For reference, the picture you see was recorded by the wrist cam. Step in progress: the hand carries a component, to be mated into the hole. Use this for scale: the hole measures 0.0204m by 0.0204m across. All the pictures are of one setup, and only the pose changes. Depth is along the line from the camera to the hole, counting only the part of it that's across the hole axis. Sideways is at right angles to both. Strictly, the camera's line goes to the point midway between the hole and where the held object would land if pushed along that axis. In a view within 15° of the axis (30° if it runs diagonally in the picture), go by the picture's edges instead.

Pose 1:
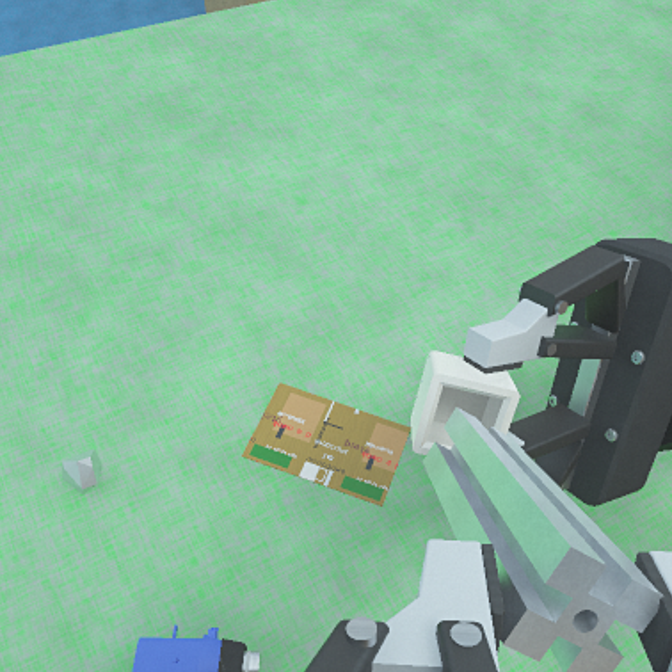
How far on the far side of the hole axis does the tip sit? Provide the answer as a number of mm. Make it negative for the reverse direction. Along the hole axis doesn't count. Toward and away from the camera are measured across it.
3
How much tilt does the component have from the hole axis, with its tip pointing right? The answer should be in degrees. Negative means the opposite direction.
-8
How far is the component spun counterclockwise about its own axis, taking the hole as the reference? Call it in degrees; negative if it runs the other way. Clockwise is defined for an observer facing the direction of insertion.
-17
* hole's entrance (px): x=465, y=422

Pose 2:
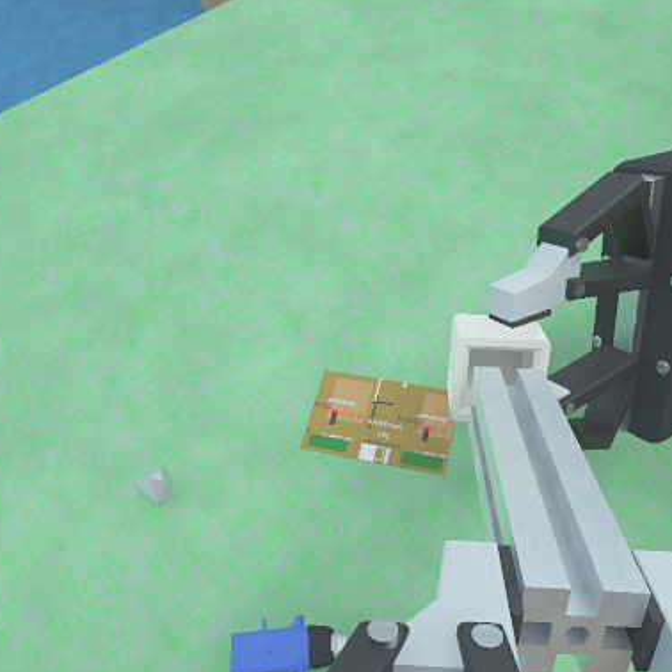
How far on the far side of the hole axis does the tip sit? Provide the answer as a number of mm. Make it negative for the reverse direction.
0
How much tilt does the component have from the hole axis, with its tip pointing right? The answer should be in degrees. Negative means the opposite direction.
0
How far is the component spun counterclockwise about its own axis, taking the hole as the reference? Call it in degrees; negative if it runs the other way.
0
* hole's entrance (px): x=499, y=382

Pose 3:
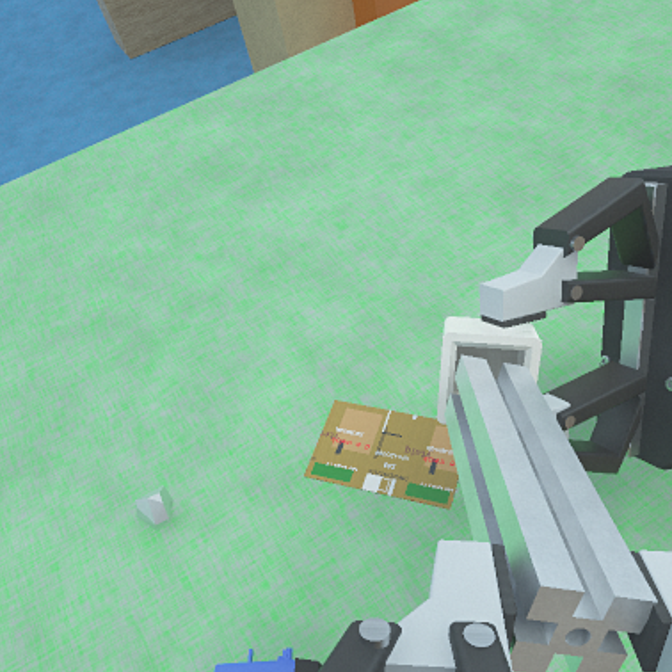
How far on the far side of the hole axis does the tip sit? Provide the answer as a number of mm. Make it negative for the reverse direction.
2
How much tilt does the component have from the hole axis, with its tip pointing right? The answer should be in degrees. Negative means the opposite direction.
-6
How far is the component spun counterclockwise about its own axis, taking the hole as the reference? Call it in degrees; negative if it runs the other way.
-10
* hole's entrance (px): x=487, y=382

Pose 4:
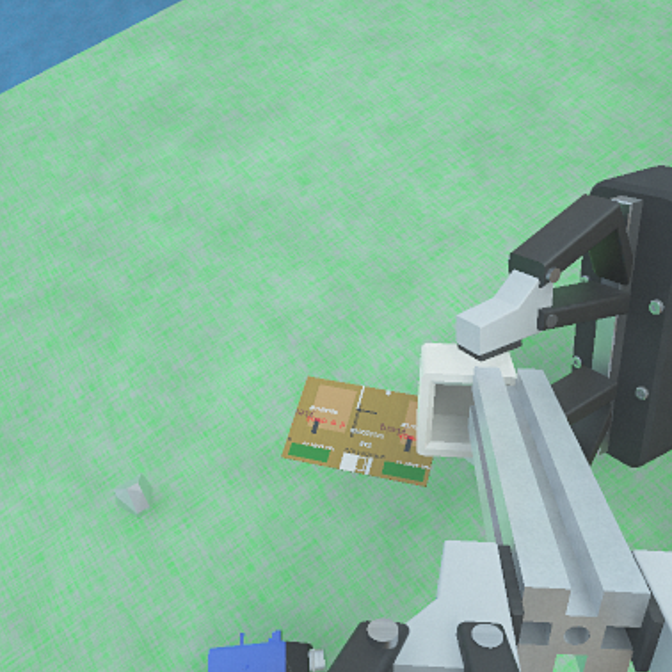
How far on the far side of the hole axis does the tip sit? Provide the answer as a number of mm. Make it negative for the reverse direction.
-4
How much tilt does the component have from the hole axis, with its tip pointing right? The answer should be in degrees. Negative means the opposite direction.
-1
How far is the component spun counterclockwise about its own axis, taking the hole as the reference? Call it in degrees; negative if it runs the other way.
0
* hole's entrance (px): x=465, y=417

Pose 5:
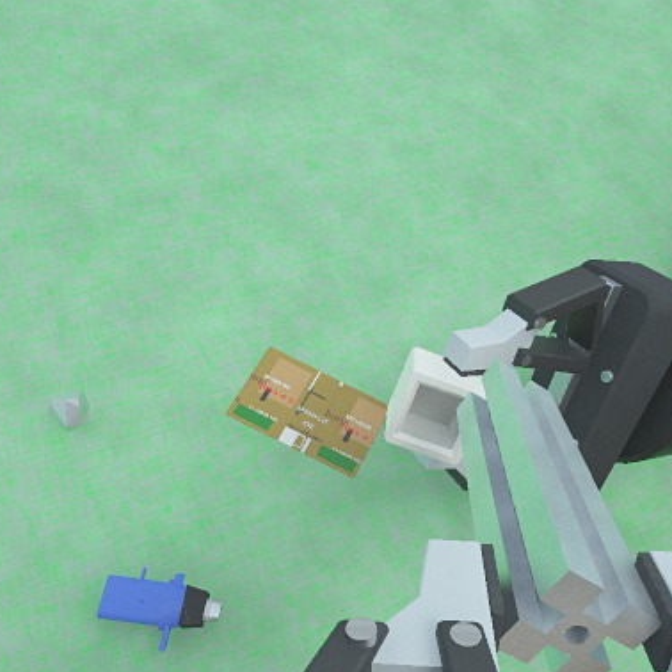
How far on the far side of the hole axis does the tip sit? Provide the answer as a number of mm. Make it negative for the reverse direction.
-15
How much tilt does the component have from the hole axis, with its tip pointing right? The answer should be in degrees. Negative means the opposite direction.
-1
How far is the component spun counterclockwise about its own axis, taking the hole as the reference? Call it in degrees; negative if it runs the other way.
-12
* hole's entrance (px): x=436, y=420

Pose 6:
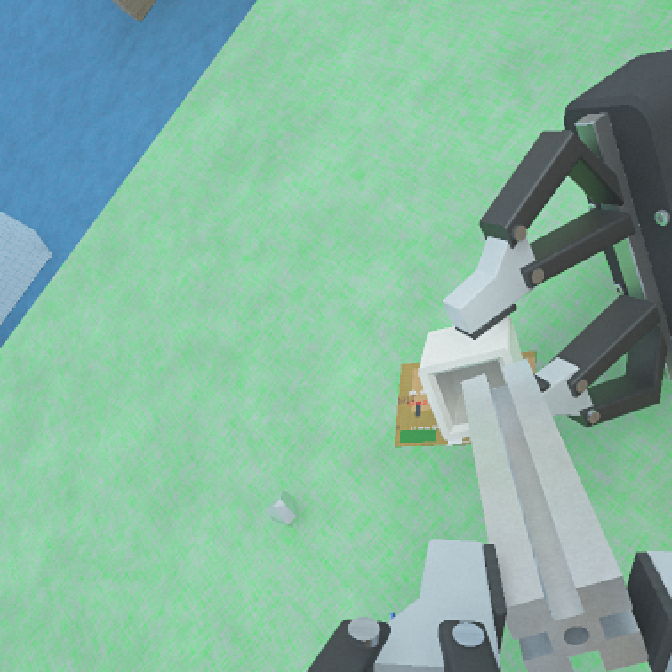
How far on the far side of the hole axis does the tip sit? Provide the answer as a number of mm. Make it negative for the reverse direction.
-4
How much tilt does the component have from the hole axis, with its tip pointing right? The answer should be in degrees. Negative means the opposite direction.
-8
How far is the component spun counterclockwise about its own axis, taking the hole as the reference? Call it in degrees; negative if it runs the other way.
3
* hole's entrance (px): x=474, y=397

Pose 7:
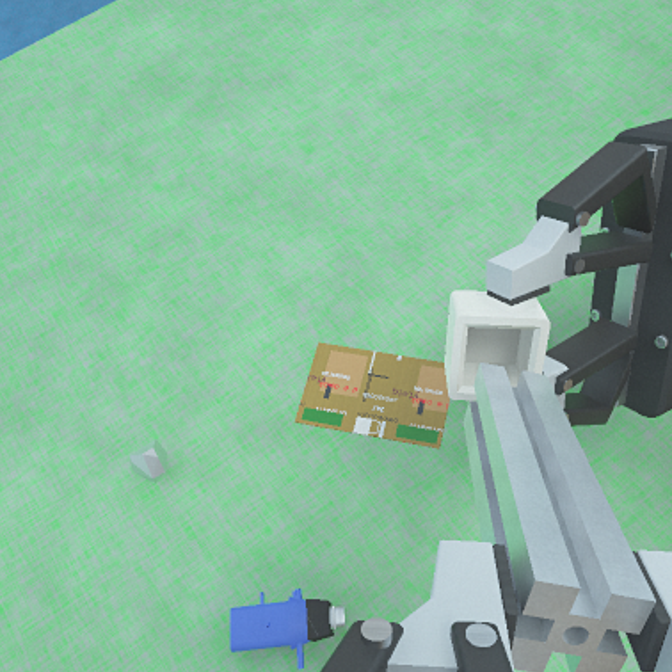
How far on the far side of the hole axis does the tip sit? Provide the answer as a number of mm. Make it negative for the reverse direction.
6
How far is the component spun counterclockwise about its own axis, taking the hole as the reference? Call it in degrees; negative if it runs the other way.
-9
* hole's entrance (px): x=497, y=361

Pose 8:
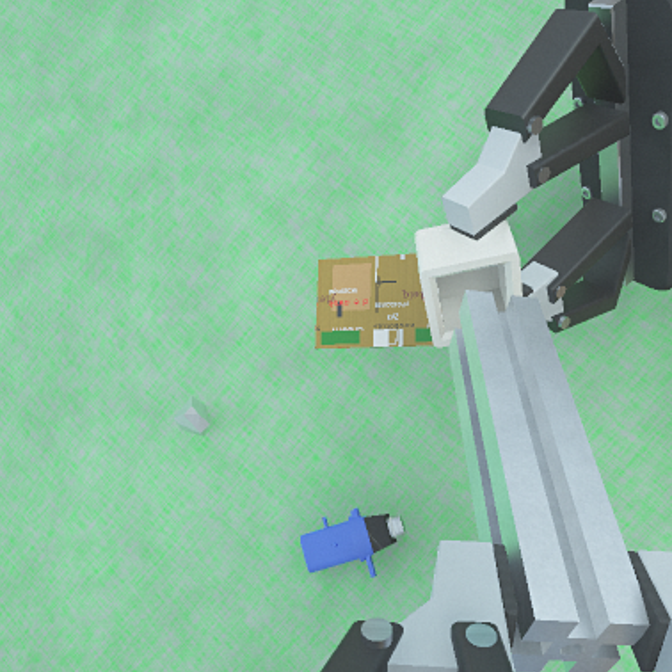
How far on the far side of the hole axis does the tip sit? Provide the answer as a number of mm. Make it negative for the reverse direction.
-4
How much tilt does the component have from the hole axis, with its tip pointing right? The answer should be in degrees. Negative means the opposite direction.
0
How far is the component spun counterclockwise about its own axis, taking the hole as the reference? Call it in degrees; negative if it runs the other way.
-21
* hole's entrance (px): x=474, y=303
